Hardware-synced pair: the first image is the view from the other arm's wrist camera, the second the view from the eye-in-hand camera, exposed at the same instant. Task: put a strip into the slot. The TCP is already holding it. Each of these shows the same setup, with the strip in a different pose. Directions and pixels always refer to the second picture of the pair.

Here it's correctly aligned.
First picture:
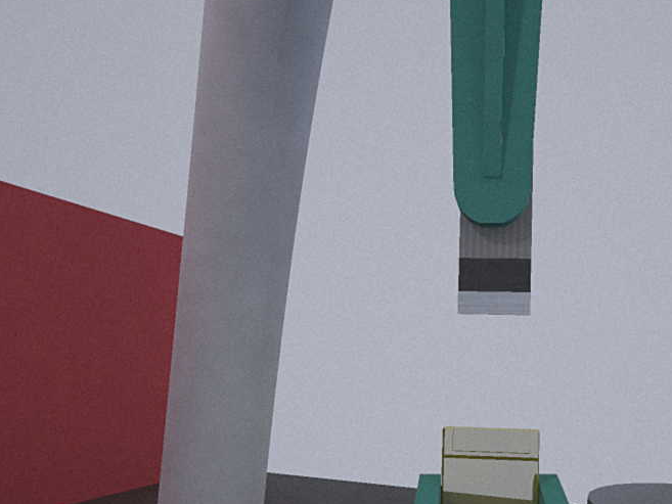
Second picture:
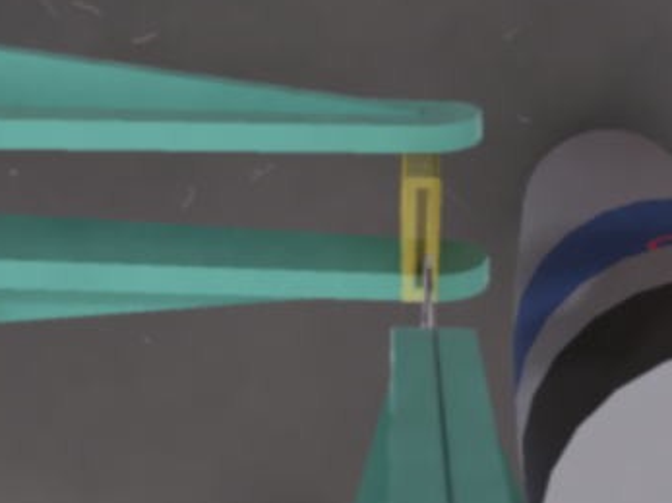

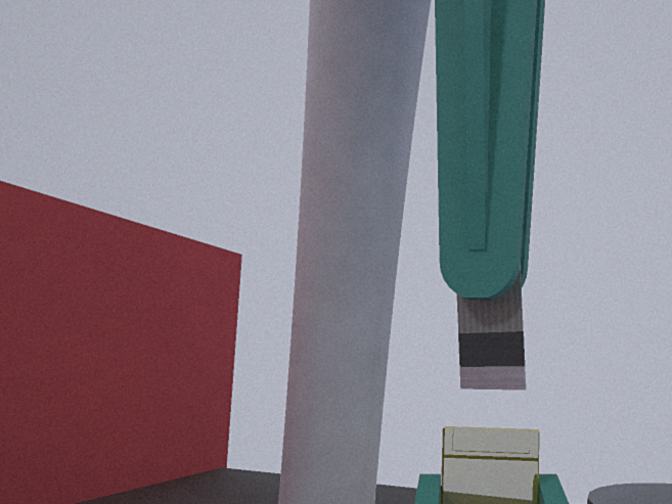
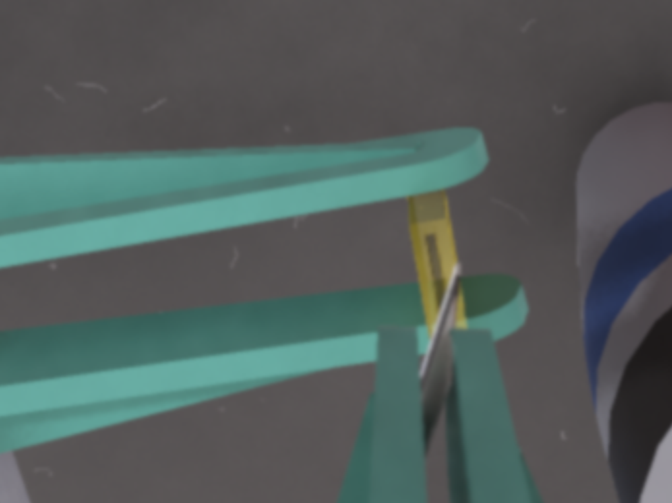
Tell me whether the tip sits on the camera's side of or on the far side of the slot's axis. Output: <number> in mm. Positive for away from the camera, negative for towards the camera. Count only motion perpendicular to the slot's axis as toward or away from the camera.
0.1
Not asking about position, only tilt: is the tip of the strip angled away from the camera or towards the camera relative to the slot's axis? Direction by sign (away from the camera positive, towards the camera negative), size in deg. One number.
3
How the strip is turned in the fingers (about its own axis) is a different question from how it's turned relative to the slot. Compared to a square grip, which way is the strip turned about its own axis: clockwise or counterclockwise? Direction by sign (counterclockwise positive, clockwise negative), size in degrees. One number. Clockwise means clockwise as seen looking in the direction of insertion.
-15

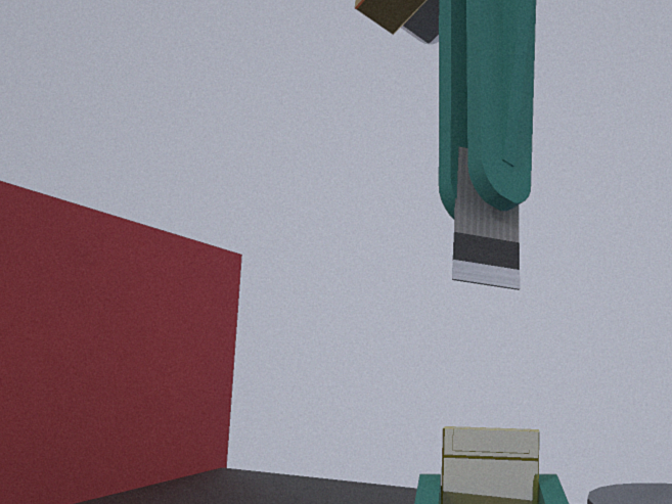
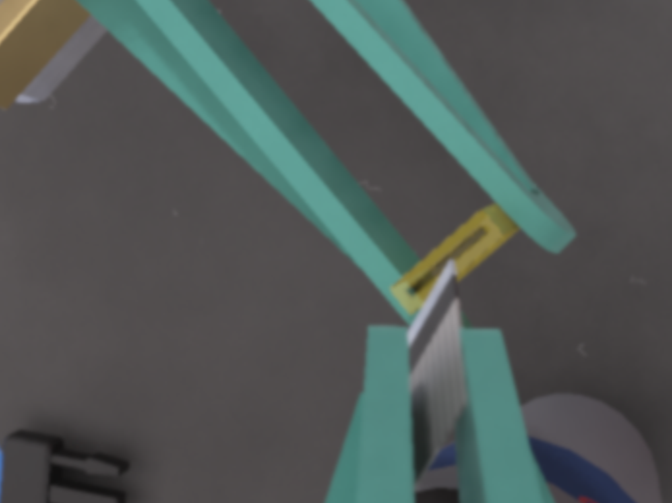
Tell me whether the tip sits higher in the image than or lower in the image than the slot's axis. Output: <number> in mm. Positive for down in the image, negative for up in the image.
1.6
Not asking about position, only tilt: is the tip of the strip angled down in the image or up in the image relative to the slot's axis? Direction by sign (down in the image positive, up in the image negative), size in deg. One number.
-15
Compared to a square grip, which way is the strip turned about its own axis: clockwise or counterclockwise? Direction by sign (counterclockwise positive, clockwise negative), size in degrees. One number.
-27

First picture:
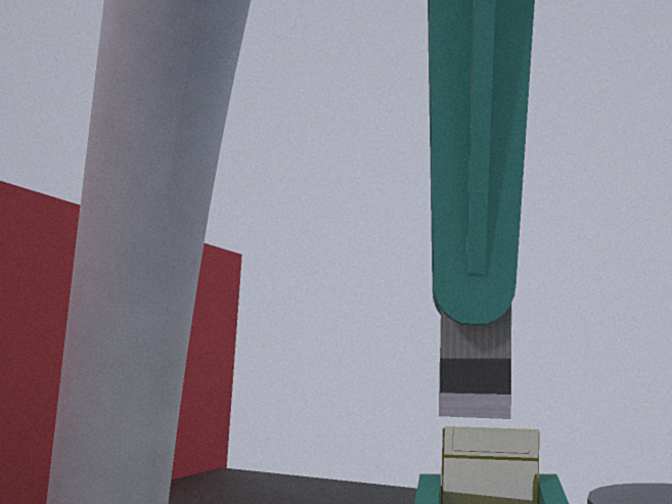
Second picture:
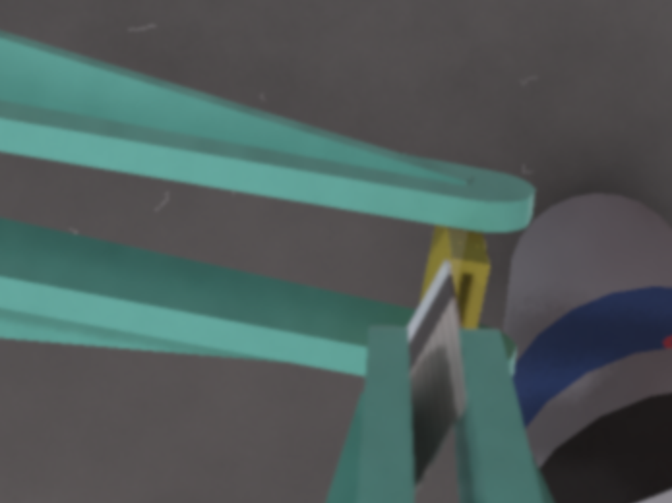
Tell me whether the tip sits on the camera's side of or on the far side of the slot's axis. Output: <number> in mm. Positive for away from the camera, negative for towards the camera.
-3.9
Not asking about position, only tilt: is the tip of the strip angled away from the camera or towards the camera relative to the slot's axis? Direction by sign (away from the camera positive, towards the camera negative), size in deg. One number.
0
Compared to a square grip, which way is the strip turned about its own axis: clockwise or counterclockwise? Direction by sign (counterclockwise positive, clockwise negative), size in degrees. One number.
-26

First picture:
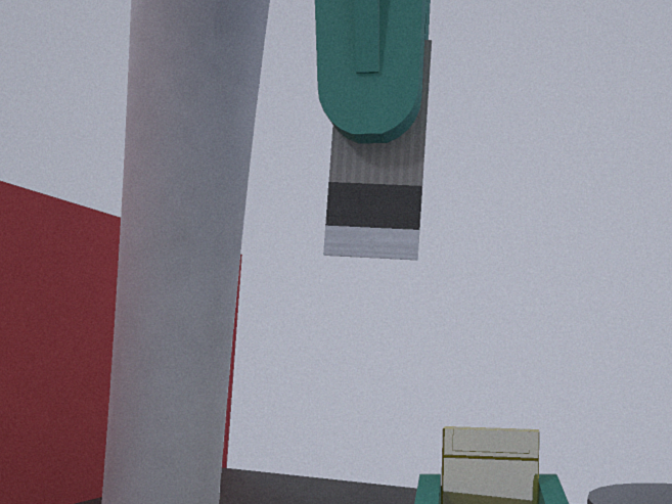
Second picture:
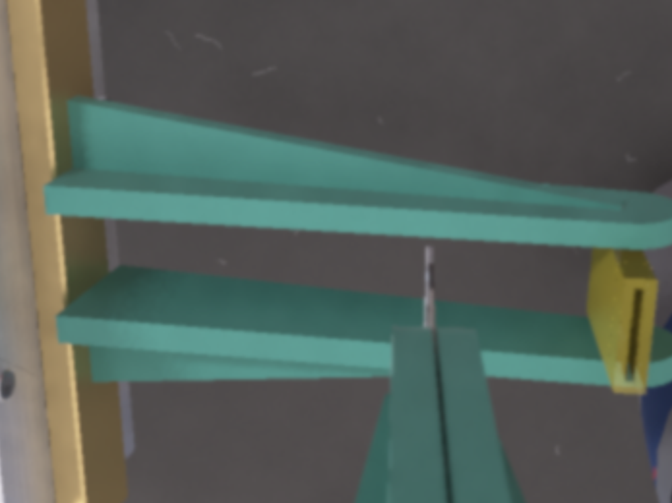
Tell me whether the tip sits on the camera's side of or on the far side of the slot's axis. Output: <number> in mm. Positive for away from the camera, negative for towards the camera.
-23.7
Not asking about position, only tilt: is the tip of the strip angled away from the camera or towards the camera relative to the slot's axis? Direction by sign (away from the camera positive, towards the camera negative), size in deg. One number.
-2
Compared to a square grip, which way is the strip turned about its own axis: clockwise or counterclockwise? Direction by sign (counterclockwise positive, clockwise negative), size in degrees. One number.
0
